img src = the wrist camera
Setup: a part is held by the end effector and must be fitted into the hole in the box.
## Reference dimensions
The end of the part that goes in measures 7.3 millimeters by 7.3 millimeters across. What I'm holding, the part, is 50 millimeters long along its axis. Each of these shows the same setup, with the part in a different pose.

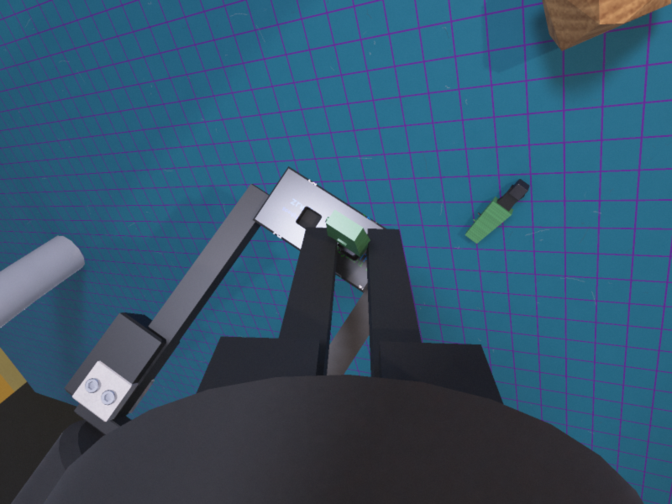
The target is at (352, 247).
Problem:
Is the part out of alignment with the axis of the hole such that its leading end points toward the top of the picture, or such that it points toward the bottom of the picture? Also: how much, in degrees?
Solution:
0.0°

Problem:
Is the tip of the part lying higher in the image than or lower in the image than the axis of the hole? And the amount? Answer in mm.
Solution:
0 mm

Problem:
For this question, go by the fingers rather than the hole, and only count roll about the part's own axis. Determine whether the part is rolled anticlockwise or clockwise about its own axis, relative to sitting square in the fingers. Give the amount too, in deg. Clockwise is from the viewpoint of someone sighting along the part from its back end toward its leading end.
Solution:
Clockwise, 31.8°

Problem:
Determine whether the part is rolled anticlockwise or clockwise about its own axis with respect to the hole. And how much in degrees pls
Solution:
0.0°
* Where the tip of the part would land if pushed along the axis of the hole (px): (352, 247)

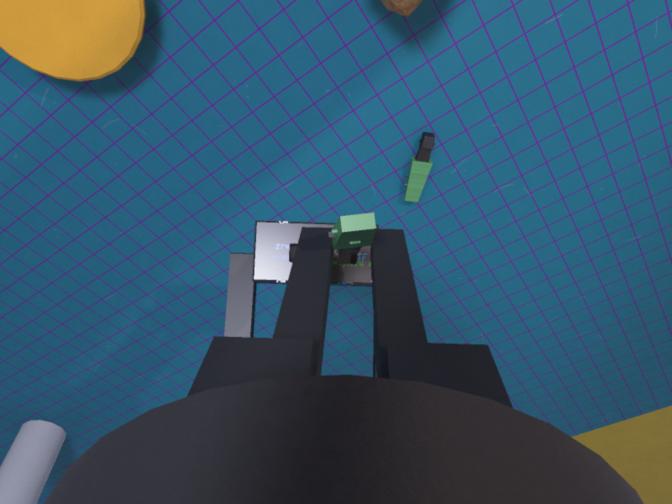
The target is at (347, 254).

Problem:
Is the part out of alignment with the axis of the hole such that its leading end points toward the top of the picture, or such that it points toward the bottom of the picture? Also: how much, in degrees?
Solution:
Up, 0.7°

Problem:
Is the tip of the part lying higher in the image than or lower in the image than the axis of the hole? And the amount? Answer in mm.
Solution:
0 mm

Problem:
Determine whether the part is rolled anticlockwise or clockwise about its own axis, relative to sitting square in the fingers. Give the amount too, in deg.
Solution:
Anticlockwise, 8.3°

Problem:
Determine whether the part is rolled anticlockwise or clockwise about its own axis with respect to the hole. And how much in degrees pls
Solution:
Anticlockwise, 8.3°
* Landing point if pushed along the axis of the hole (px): (344, 253)

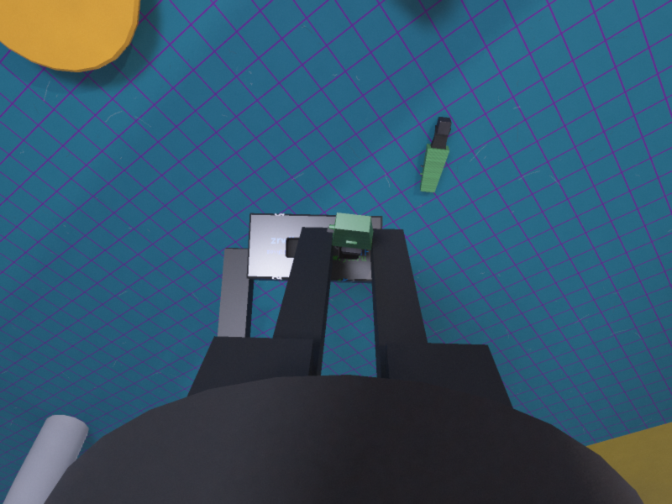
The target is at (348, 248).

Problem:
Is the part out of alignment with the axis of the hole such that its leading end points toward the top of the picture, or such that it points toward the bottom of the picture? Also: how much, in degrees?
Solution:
0.0°

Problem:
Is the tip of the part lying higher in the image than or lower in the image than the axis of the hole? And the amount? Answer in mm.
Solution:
0 mm

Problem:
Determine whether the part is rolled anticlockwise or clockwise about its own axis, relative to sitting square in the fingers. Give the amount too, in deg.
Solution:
Clockwise, 4.9°

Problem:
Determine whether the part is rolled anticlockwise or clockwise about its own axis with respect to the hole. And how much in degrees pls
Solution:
Clockwise, 4.9°
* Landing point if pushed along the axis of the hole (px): (352, 248)

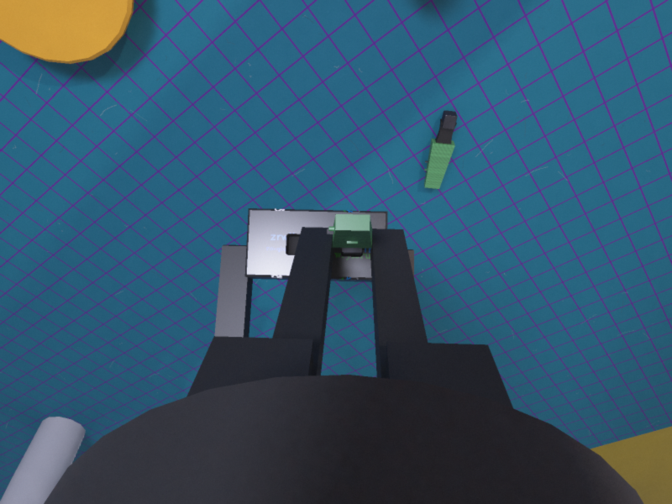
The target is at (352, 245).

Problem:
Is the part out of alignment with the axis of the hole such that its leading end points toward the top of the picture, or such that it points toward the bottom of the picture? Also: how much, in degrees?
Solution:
0.0°

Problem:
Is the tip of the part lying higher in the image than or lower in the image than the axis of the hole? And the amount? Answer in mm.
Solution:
0 mm

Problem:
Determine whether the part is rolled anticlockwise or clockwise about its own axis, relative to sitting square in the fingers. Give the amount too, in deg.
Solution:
0.0°

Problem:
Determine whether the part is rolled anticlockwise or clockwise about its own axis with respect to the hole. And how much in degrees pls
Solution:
0.0°
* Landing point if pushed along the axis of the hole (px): (352, 245)

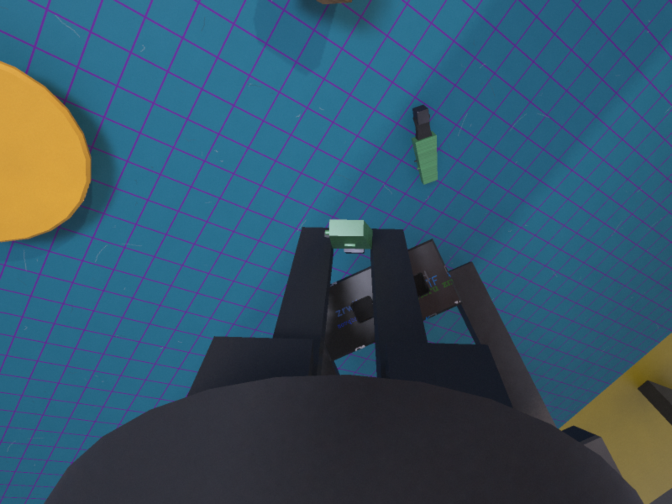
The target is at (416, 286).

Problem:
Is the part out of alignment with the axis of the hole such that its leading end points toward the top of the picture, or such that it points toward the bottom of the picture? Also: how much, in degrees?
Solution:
Up, 1.4°

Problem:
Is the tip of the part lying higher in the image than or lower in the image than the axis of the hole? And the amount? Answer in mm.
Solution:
Higher, 16 mm

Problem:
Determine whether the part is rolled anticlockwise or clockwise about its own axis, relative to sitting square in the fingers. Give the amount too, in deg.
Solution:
Anticlockwise, 0.1°

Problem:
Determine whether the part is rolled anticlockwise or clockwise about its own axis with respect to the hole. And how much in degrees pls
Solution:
Clockwise, 25.5°
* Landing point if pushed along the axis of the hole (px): (355, 244)
